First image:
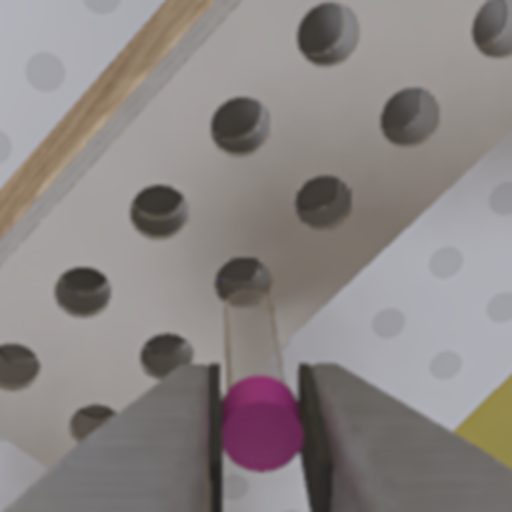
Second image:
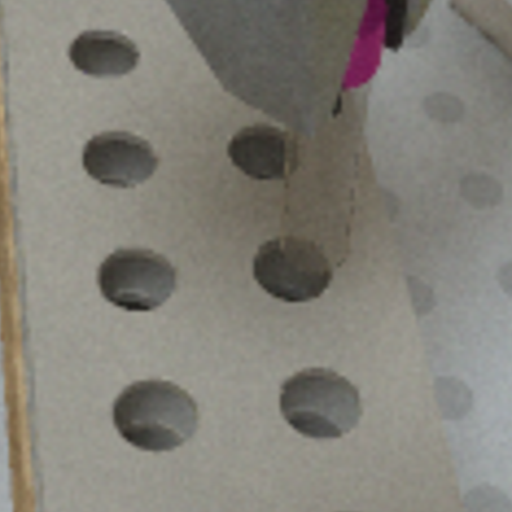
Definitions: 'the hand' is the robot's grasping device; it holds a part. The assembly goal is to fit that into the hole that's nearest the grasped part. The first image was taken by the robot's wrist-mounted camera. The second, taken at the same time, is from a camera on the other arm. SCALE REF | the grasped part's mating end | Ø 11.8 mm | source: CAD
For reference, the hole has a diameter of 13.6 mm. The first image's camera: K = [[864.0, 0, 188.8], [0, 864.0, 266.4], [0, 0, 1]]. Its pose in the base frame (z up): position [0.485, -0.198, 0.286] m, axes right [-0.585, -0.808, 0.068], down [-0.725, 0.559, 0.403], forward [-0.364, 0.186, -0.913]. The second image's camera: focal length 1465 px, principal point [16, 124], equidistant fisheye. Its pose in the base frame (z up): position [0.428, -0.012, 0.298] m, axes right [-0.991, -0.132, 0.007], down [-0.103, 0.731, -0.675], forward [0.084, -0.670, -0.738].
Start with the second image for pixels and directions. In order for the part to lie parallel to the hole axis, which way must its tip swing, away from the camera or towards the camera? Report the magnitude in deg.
3.2 deg towards
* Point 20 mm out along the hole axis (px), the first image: [254, 321]

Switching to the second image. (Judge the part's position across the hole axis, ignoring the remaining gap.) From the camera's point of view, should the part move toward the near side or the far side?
Toward the far side.

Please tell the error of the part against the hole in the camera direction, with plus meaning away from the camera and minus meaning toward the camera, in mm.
-1.0 mm
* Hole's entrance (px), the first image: [243, 283]
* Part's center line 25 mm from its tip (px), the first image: [253, 356]
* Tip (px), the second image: [314, 247]
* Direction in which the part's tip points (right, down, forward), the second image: [0.10, 0.66, 0.75]

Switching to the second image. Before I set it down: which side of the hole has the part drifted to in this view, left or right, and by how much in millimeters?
Right, 2.8 millimeters
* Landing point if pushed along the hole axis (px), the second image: [306, 277]
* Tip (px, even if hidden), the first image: [248, 309]
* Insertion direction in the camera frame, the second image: [-0.01, 0.67, 0.74]
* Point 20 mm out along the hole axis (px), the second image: [310, 194]
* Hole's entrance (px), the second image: [292, 268]
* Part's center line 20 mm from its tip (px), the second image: [322, 172]
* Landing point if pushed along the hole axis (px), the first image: [243, 294]
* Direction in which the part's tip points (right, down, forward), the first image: [0.02, -0.35, 0.94]
